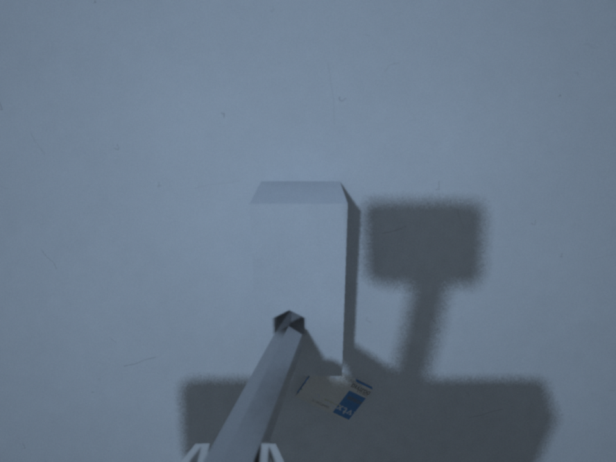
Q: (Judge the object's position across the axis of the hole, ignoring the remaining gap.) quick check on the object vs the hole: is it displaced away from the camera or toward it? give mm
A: away from the camera, 1.1 mm
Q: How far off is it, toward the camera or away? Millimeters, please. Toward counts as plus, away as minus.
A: -1.1 mm
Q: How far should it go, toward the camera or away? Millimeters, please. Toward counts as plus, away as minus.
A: +1.1 mm
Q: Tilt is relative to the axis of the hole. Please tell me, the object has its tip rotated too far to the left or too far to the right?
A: Too far to the right.
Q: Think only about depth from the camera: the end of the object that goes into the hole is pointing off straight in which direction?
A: Away from the camera
